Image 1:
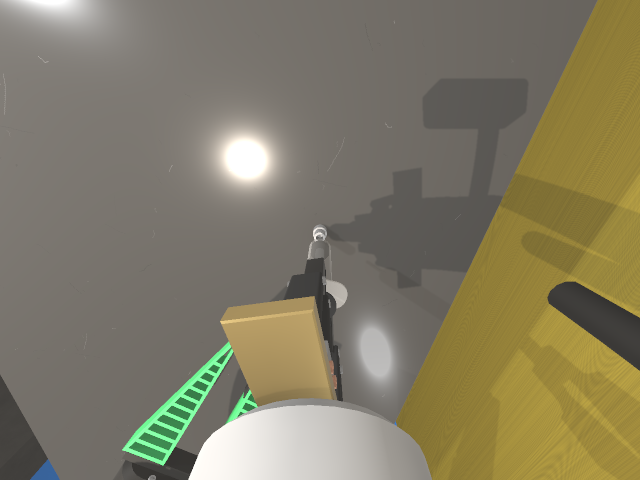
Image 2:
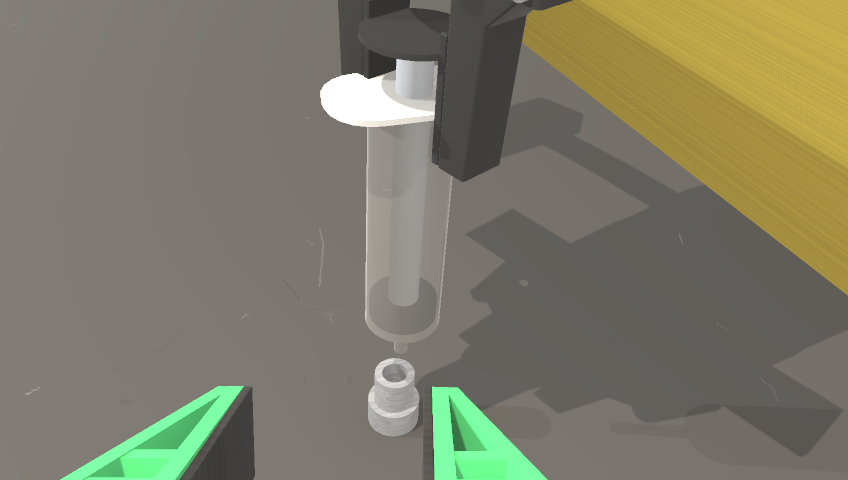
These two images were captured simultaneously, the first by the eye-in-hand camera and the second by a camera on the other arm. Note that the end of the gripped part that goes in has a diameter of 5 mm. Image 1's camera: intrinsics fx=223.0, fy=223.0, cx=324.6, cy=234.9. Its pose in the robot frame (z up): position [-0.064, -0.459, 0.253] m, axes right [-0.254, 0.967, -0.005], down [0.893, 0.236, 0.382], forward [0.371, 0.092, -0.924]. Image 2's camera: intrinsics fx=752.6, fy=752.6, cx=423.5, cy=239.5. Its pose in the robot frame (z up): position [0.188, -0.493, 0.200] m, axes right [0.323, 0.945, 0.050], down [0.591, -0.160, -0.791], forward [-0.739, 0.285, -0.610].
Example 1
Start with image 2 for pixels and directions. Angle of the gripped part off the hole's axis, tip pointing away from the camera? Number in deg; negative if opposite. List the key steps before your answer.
Tip at (400, 349)
50 mm back along its center line: (407, 218)
If it were straight, that would be at (406, 217)
The difference has a component of 0.5 px nearer to the camera
At about 2.2 px/mm, that's 0.5 / 2.2 = 0.2 mm
Its tail end leans asin(0.2 / 50) = 0° that way
So: 0
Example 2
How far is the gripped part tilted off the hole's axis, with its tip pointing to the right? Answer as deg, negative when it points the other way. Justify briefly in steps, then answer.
Tip at (400, 349)
50 mm back along its center line: (407, 218)
If it were straight, that would be at (406, 217)
The difference has a component of 1.0 px to the right
At about 3.75 px/mm, that's 1.0 / 3.75 = 0.3 mm
Its tail end leans asin(0.3 / 50) = 0° that way
So: 0
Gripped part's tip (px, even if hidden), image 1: (320, 242)
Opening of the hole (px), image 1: (319, 237)
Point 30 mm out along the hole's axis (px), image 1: (318, 249)
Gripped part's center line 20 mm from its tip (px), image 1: (319, 251)
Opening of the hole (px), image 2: (394, 372)
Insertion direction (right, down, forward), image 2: [-0.05, 0.79, 0.61]
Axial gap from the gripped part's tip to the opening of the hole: 11.1 mm
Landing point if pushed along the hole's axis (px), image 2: (399, 373)
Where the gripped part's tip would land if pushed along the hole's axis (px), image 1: (320, 238)
